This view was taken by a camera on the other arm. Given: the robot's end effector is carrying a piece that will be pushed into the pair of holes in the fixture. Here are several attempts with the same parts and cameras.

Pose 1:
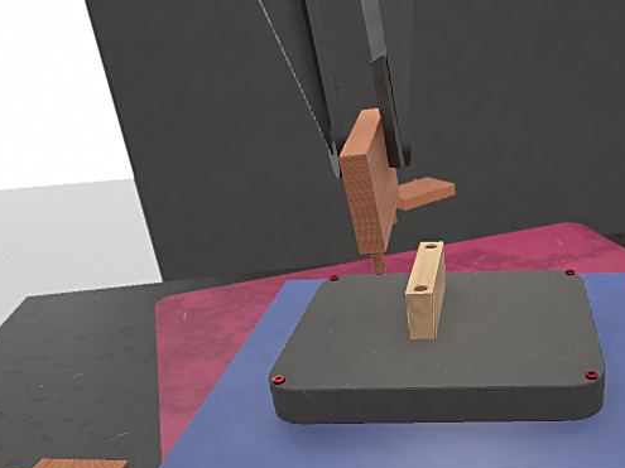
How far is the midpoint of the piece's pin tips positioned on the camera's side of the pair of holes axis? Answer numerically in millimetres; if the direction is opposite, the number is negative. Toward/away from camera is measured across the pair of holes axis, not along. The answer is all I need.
-2.5
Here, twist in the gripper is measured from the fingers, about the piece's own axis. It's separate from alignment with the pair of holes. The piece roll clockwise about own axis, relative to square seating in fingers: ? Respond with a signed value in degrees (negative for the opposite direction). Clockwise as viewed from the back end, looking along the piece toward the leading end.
22
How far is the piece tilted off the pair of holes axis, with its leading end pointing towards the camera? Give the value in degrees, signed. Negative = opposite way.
-5
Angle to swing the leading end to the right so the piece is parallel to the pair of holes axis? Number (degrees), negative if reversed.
-5
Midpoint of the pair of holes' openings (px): (425, 265)
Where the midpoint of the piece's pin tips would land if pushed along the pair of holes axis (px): (388, 266)

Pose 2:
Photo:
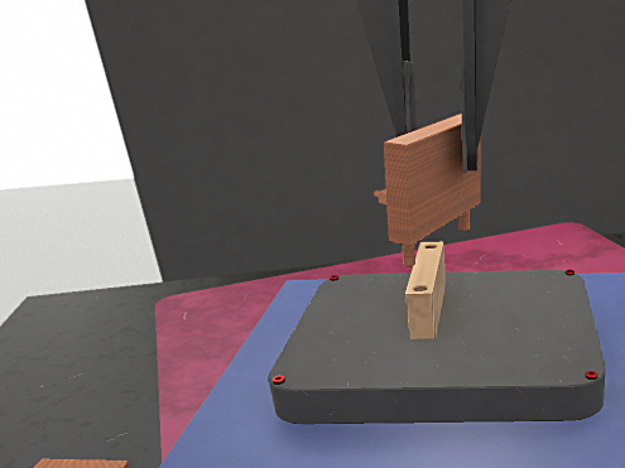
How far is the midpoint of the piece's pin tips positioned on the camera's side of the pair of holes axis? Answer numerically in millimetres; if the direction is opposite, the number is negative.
-2.9
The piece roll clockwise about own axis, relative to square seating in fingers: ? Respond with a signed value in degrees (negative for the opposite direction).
25
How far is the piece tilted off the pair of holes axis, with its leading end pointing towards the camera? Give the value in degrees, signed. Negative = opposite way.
-1
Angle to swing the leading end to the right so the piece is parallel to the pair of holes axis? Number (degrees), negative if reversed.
3
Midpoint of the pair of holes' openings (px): (425, 265)
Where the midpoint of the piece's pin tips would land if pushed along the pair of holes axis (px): (439, 261)

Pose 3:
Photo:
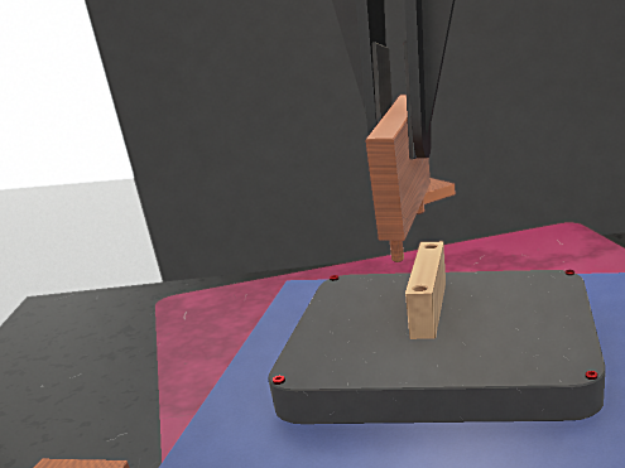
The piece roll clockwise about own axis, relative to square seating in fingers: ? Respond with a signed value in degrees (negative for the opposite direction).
0
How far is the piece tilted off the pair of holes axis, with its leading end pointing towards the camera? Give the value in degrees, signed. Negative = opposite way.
-5
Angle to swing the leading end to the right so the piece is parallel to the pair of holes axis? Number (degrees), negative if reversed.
-1
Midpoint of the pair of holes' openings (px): (425, 265)
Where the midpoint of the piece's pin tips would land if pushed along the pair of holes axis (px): (412, 266)

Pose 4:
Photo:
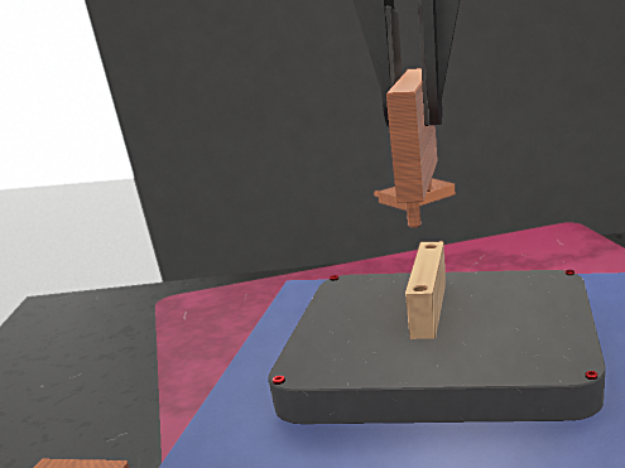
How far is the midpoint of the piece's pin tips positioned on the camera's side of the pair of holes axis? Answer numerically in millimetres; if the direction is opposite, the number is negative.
0.0
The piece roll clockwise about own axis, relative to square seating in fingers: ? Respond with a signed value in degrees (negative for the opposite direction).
0
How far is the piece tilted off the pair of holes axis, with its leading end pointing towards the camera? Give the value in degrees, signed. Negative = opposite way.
0
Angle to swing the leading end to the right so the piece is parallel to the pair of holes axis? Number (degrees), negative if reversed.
0
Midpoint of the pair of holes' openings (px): (425, 265)
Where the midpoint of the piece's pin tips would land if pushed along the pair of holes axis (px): (425, 265)

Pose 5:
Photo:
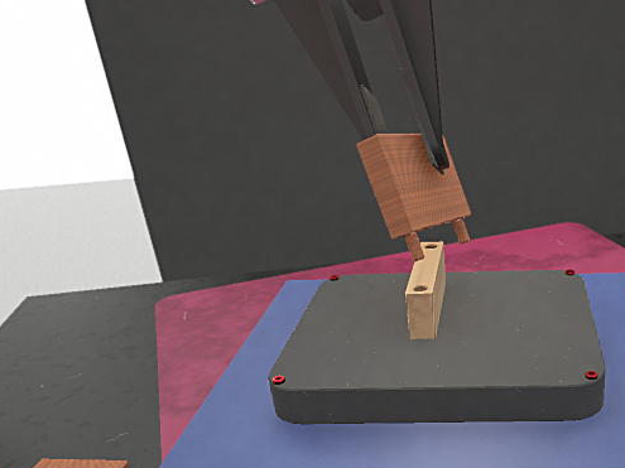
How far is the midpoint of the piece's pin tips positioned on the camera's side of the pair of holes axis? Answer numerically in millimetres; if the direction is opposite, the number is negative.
-1.2
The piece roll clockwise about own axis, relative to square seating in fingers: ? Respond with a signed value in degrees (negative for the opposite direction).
17
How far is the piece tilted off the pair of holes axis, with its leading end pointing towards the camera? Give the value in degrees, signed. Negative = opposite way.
21
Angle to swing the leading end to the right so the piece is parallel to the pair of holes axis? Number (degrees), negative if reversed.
-16
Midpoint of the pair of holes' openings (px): (425, 265)
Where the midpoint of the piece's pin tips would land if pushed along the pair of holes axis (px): (444, 263)

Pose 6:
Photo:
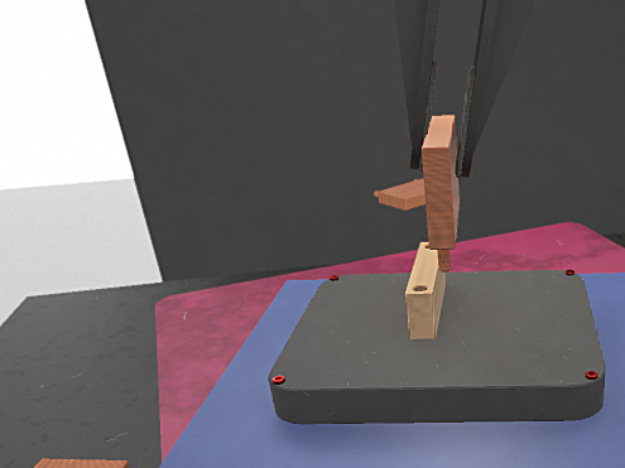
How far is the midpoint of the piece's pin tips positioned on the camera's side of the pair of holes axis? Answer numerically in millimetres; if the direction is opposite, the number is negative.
-1.1
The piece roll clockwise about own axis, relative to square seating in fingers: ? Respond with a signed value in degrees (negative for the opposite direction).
3
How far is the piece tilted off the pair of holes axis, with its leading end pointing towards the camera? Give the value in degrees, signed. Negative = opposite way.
0
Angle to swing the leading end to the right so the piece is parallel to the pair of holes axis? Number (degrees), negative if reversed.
0
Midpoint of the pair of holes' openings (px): (425, 265)
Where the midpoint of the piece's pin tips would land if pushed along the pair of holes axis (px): (448, 263)

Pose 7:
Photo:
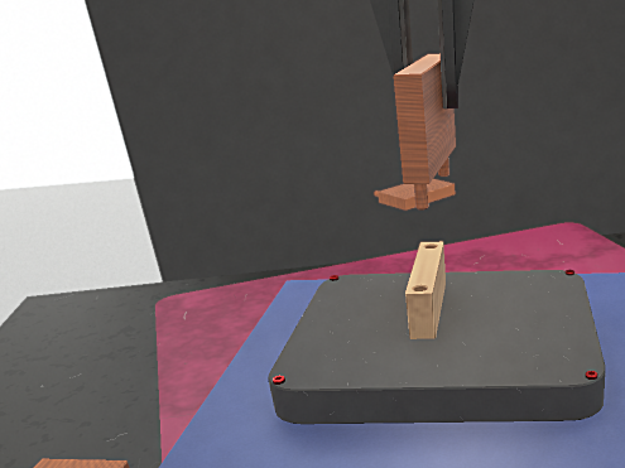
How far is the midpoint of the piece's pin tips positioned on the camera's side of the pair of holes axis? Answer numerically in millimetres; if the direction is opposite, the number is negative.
-5.1
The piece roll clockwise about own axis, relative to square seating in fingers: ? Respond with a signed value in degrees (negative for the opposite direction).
7
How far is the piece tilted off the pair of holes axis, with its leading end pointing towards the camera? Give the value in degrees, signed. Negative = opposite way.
0
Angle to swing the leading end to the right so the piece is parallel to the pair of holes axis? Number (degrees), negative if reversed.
0
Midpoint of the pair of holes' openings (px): (425, 265)
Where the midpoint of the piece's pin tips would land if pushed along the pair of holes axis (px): (438, 259)

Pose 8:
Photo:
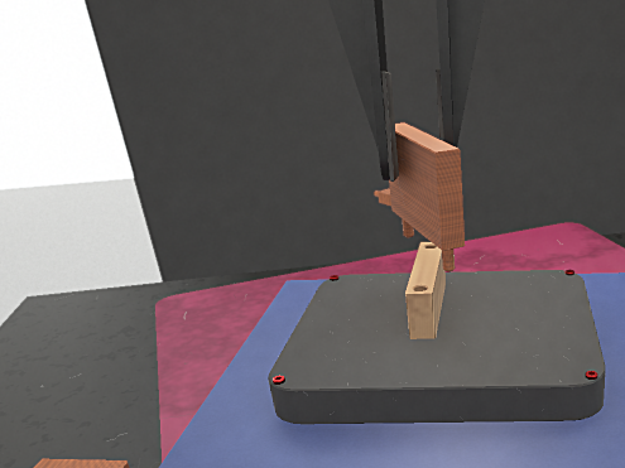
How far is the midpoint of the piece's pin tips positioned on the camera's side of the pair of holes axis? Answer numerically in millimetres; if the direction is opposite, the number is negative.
-6.8
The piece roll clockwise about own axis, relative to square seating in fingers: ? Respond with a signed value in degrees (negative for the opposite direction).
-24
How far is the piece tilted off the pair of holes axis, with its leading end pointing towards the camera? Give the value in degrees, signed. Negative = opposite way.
0
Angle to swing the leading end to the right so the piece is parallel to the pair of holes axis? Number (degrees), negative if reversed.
0
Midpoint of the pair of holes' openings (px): (425, 265)
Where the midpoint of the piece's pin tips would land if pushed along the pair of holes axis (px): (428, 259)
